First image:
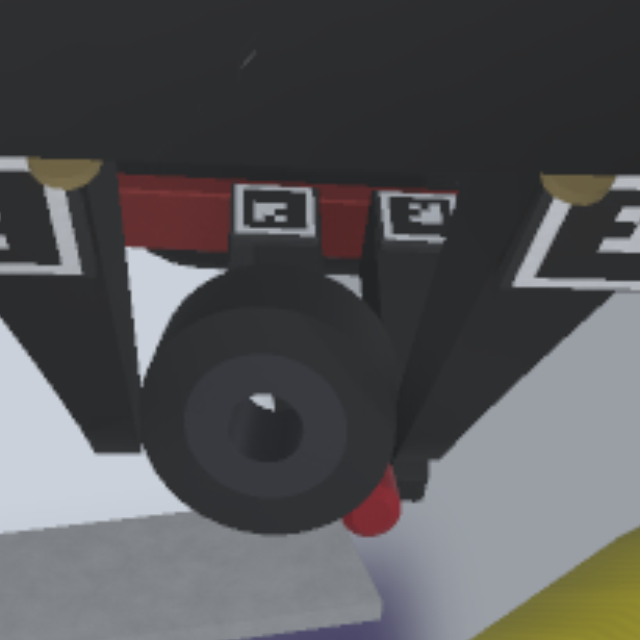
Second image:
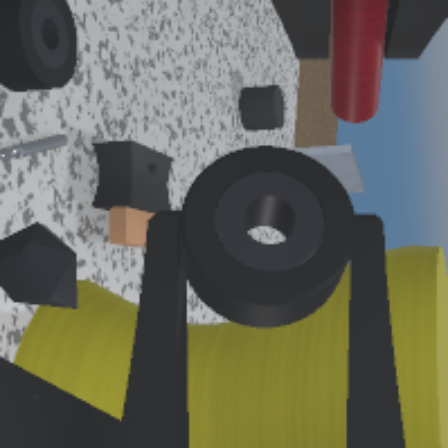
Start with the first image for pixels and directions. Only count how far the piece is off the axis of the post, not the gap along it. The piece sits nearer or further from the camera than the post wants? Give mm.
Nearer, 27 mm.
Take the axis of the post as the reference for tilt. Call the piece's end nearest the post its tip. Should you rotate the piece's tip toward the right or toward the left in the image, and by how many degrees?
Toward the left, 9°
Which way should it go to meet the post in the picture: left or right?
Right
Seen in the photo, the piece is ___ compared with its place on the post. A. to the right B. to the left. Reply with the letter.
B
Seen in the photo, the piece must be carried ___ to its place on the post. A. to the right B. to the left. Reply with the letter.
A
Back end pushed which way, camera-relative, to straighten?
Toward the camera.
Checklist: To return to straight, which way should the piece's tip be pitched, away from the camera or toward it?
The tip should be pitched 3° away from the camera.
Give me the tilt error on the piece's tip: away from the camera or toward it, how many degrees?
Toward the camera, 3°
